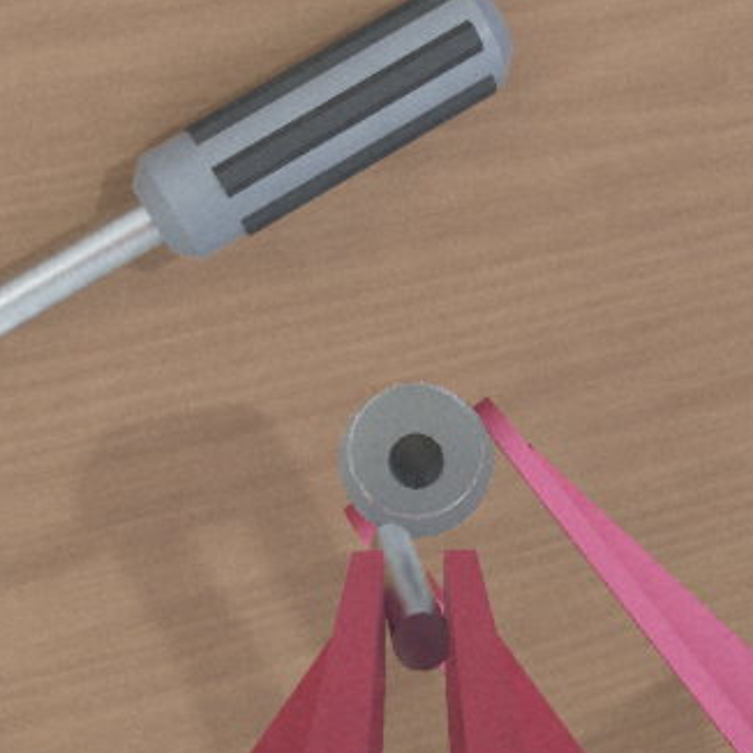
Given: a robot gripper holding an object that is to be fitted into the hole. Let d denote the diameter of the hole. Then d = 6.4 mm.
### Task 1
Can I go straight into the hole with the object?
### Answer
No. Swing the object's tail end 4° left and 2° up in the image, pivoting on its tip. Move the object 2.9 mm right and 9.2 mm up in the image. Then slide it straight in.
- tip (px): (390, 544)
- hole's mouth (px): (416, 461)
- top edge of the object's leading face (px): (390, 523)
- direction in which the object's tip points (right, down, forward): [-0.08, -0.09, 0.99]
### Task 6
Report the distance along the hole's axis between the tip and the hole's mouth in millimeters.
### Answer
Can't tell exactly when looking along the axis: about 0 to 14 mm. A side view would settle it.
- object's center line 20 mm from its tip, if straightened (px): (387, 570)
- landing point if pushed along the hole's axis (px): (391, 542)
